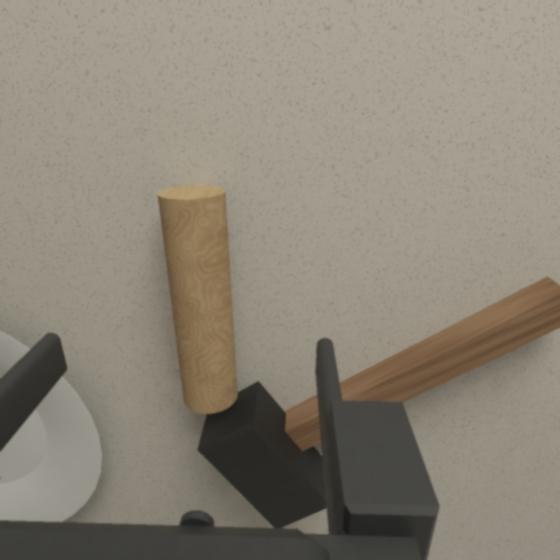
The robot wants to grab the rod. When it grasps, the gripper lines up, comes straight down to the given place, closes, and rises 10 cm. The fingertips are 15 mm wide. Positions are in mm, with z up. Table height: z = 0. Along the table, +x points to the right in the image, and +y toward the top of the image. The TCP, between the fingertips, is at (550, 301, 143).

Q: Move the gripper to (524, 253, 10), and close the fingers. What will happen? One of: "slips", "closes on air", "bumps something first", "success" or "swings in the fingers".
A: success
